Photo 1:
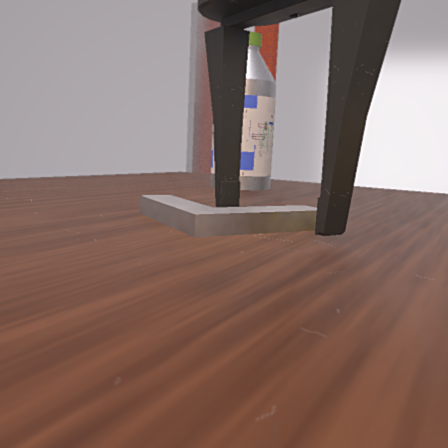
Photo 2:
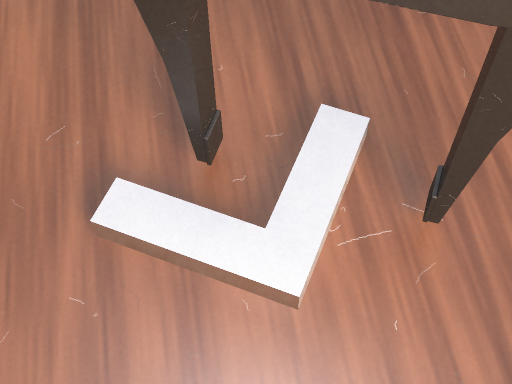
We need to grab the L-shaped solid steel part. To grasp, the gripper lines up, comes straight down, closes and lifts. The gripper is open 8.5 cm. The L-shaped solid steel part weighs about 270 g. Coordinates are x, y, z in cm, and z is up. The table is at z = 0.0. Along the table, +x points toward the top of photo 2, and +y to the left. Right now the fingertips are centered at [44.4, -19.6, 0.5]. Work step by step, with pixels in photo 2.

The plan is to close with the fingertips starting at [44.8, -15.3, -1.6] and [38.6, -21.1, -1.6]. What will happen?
Open fingertips: [213, 197] and [362, 337]
Their height above the table: -1.6 cm
Way in: a finger hits the table at [195, 184].
Answer: A finger hits the table on the way in.
